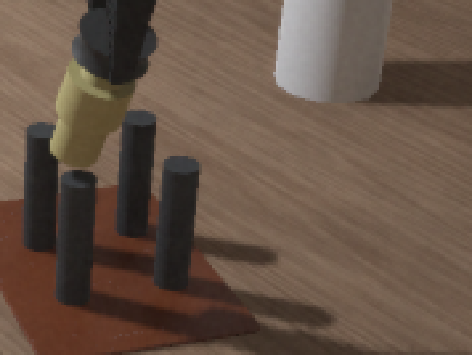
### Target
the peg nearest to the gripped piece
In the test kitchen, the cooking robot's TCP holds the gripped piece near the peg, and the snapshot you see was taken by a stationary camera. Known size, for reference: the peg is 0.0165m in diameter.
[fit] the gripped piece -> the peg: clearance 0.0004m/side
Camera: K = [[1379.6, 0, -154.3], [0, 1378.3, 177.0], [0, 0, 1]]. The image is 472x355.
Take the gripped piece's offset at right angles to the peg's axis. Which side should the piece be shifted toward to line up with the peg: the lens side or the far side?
the lens side

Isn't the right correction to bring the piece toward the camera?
Yes

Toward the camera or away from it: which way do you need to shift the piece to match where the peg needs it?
Toward

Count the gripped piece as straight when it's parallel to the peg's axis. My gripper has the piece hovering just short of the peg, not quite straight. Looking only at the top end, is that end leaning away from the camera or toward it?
Toward the camera.

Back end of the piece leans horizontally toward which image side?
Right

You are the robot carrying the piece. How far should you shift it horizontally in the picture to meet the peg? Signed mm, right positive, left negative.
+3 mm

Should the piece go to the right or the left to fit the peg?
It should go to the right.

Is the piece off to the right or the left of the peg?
It's off to the left.
